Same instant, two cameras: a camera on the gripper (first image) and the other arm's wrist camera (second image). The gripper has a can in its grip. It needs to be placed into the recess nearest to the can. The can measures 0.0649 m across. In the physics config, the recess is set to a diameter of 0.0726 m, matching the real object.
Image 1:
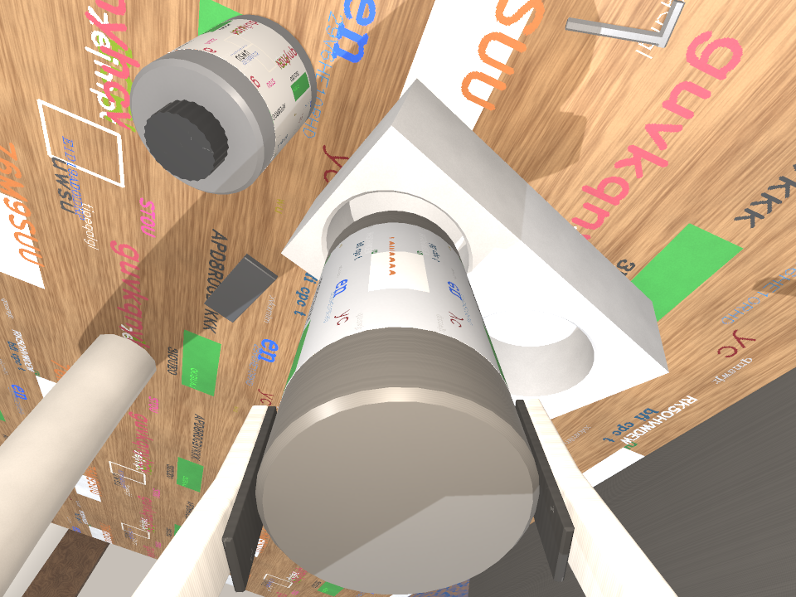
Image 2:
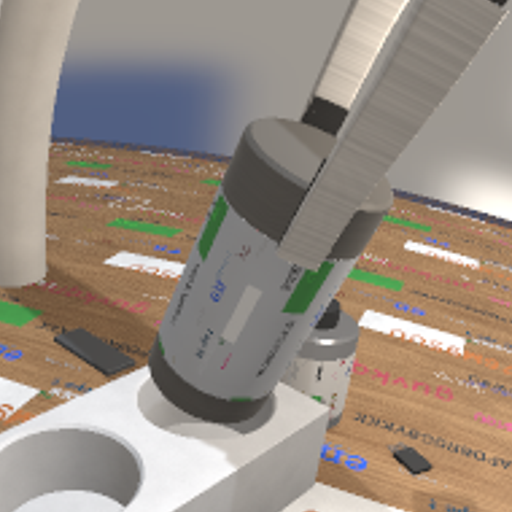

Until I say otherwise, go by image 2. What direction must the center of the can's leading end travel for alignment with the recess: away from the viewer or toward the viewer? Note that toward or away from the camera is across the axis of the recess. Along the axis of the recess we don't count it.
Away
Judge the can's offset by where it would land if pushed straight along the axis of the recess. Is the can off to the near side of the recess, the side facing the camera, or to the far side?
near
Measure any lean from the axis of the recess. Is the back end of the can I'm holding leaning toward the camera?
Yes.
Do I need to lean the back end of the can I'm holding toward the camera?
No.
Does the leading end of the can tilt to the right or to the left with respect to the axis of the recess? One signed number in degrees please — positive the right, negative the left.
-17
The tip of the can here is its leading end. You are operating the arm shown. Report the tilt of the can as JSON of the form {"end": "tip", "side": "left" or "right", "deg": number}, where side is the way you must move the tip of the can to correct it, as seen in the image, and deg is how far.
{"end": "tip", "side": "right", "deg": 17}
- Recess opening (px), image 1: (395, 258)
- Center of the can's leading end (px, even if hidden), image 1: (393, 276)
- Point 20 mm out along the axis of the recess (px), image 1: (385, 284)
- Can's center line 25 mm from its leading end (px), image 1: (394, 299)
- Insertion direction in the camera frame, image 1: [0.21, -0.67, 0.72]
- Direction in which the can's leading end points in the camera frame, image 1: [-0.03, -0.43, 0.90]
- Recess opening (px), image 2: (205, 396)
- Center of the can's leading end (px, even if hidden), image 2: (207, 375)
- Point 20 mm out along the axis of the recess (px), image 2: (207, 363)
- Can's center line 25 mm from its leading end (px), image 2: (225, 342)
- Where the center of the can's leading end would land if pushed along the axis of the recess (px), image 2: (206, 398)
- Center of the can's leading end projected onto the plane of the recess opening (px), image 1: (399, 258)
